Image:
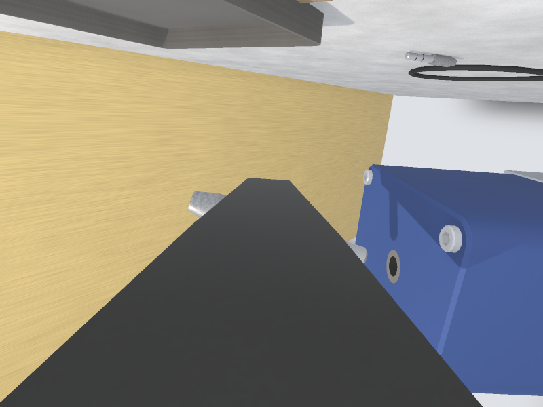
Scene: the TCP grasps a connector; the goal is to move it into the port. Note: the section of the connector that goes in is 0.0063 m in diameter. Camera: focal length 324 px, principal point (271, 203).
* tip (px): (364, 257)
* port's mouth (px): (393, 266)
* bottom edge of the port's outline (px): (393, 276)
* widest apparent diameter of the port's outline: 20 px
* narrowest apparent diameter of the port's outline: 8 px
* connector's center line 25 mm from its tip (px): (291, 233)
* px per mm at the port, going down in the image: 3.1
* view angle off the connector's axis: 66°
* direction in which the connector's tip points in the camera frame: [0.94, 0.32, 0.10]
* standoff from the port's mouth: 10.2 mm
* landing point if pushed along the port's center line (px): (395, 259)
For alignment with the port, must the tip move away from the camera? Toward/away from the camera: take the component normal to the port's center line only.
yes
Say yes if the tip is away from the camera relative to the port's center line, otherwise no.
no
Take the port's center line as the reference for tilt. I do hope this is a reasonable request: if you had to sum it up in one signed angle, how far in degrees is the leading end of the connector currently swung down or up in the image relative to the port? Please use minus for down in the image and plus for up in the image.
-14°
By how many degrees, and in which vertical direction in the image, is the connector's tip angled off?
14° down
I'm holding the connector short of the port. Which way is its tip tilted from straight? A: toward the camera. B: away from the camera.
B
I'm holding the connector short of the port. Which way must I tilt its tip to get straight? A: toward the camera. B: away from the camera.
A
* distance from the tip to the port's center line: 2.9 mm
